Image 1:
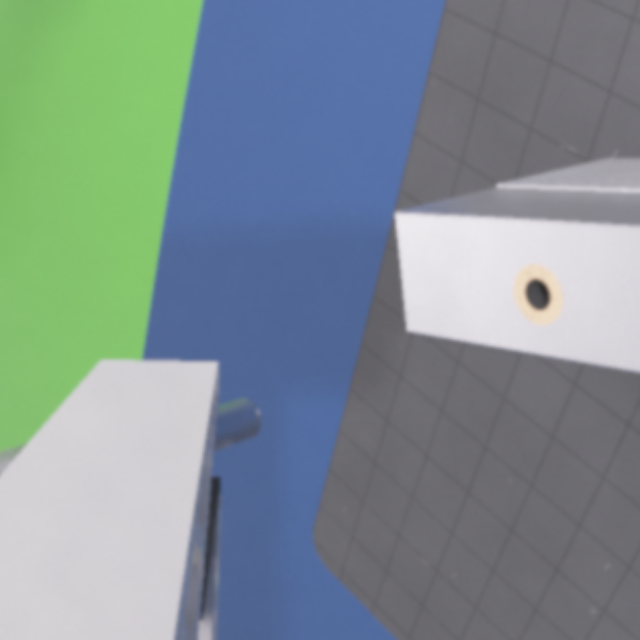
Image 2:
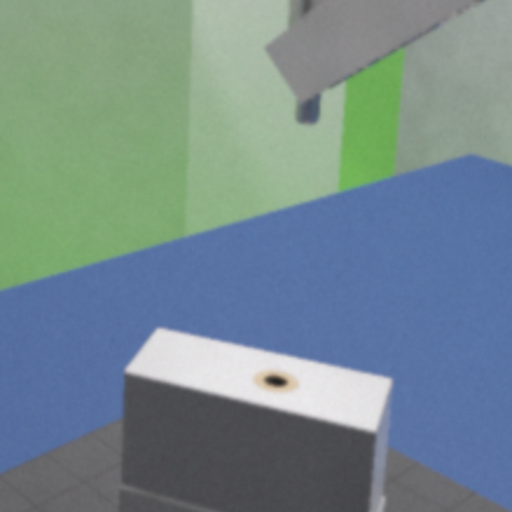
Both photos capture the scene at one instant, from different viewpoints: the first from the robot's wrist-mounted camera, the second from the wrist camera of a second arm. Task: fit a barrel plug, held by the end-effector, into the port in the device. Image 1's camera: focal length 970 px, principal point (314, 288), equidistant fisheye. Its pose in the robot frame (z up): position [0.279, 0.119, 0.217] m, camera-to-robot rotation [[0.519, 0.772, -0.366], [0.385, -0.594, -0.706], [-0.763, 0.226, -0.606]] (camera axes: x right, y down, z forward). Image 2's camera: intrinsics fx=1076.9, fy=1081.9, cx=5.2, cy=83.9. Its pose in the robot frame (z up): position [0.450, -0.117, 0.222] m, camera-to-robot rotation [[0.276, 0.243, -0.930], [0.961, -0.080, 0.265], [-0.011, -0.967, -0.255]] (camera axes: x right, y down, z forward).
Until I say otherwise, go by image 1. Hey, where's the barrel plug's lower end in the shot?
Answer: (252, 416)
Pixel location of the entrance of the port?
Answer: (537, 294)
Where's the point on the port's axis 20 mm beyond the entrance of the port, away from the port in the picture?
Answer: (465, 322)
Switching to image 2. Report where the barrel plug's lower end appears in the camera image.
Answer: (306, 122)
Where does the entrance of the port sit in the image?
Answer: (275, 381)
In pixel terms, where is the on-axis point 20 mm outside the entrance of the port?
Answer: (280, 307)
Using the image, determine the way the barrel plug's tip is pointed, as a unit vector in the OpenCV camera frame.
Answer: [0.00, 0.97, 0.24]
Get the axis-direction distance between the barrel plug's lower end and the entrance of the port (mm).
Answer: 67.1
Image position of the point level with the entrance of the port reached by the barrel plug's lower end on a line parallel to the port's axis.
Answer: (290, 385)
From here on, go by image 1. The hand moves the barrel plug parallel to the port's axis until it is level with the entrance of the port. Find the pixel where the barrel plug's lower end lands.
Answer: (554, 299)
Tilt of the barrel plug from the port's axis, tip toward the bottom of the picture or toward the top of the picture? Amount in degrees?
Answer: 1 deg down
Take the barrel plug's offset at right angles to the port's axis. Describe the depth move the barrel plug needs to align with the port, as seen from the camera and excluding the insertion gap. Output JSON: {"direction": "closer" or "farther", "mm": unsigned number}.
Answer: {"direction": "farther", "mm": 3.2}
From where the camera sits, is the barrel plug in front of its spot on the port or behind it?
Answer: in front
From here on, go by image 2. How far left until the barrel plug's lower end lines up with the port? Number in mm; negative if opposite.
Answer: 3.5
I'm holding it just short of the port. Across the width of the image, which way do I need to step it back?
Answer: To the left.
